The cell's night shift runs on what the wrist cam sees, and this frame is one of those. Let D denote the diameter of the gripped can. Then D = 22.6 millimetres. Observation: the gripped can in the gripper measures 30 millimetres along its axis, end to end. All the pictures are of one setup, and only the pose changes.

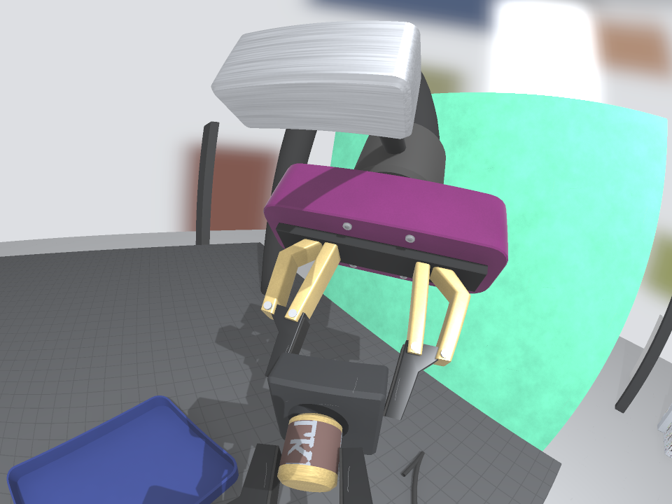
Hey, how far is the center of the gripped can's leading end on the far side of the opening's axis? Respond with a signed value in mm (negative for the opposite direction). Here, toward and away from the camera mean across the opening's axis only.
-7
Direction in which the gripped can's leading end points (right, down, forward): [0.09, -0.48, 0.87]

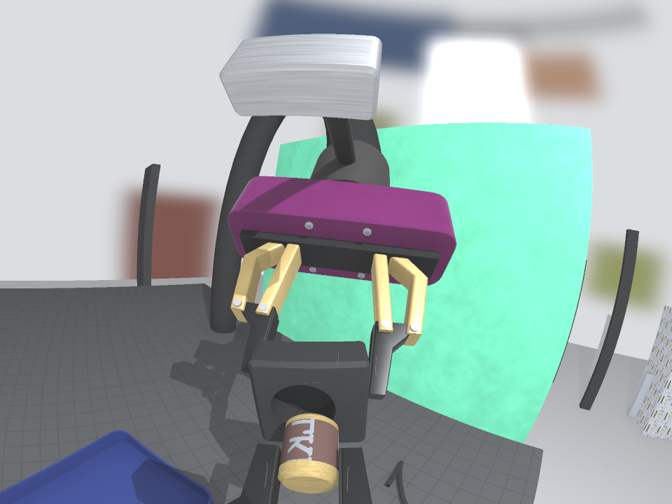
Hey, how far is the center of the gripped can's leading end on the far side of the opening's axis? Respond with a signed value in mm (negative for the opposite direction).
+5
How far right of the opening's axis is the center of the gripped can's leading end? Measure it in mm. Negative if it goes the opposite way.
+5
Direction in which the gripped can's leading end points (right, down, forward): [0.00, -0.35, 0.94]

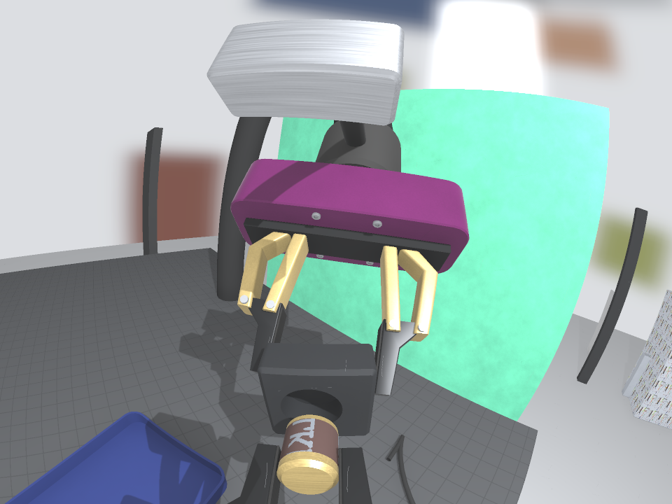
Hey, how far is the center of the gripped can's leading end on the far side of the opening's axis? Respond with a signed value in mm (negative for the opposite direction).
+4
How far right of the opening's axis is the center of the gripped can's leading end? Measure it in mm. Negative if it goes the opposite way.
+1
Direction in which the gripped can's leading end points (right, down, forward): [0.00, -0.12, 0.99]

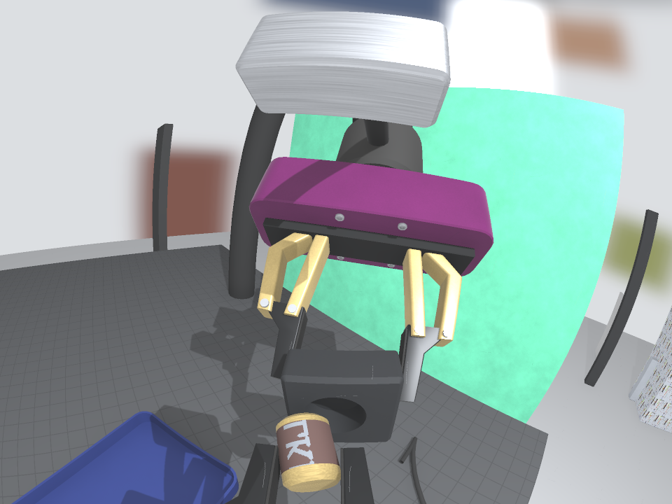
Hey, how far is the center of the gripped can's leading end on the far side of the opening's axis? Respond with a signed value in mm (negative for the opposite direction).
-1
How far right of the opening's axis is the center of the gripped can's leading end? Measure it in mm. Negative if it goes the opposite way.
-14
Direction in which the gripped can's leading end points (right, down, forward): [-0.21, -0.47, 0.86]
